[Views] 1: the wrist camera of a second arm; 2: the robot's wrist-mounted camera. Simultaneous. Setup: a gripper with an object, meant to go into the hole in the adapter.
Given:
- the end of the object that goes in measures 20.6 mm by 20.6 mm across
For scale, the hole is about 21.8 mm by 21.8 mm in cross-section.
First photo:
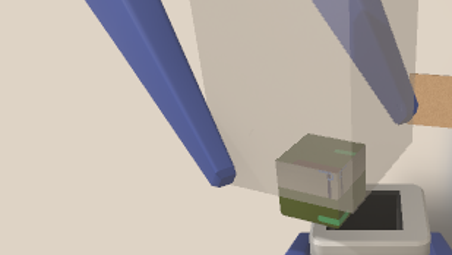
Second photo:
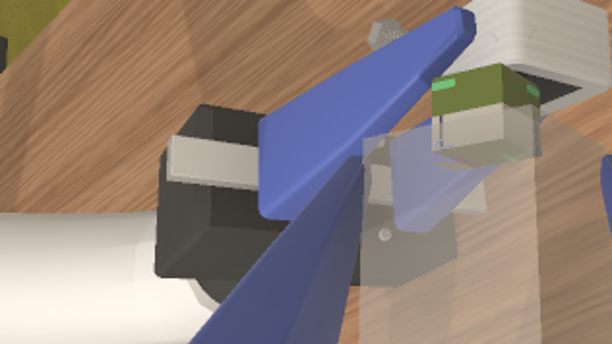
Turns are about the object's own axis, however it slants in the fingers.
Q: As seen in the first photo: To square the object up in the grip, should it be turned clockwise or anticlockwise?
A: Clockwise
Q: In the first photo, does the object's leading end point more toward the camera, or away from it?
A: Away
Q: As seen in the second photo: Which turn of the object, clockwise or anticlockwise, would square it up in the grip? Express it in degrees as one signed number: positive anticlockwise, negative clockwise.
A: -30
